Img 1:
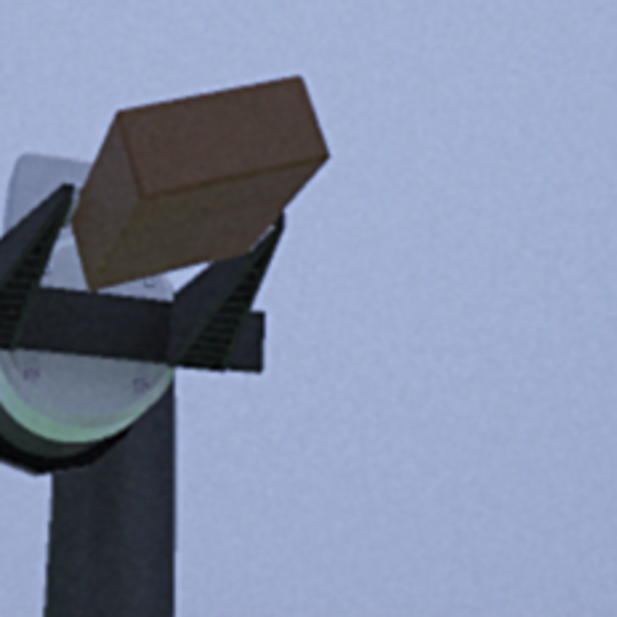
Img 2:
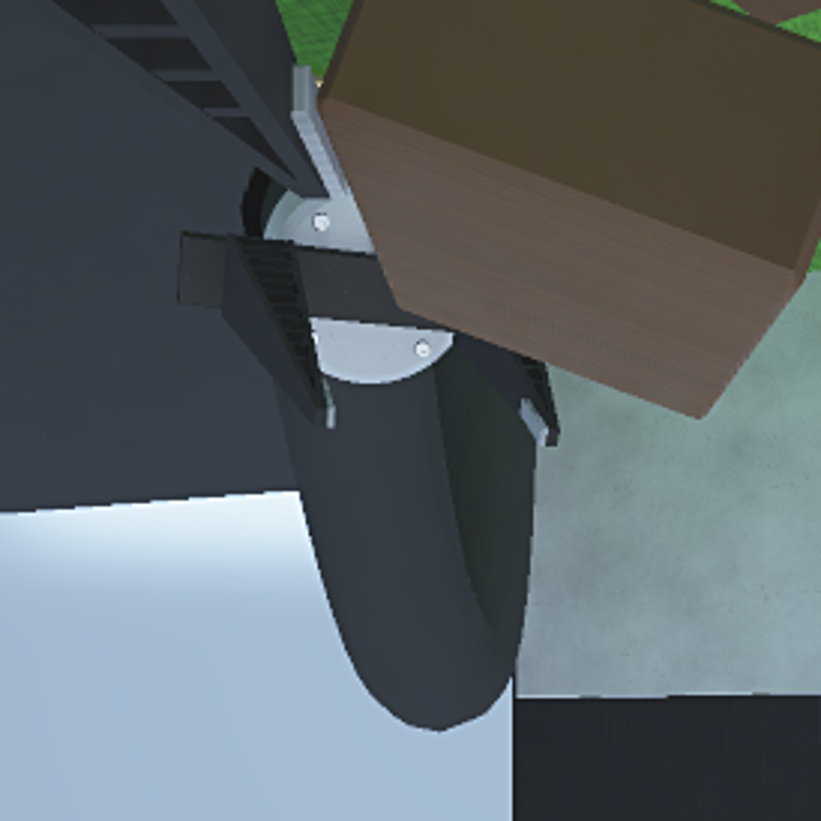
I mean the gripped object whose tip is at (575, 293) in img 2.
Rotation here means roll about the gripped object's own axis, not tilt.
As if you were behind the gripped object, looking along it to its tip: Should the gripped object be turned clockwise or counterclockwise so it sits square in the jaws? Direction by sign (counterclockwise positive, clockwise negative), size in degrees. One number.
21
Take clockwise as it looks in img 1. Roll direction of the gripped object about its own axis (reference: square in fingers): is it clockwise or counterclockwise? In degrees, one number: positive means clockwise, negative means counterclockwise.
-21
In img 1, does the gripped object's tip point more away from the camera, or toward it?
Toward
